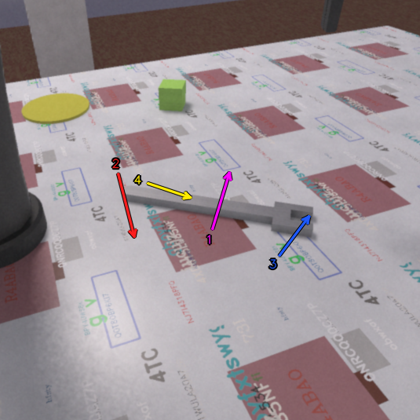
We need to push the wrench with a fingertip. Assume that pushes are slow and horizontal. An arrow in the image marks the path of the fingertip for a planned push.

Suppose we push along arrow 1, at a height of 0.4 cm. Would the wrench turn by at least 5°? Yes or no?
Yes
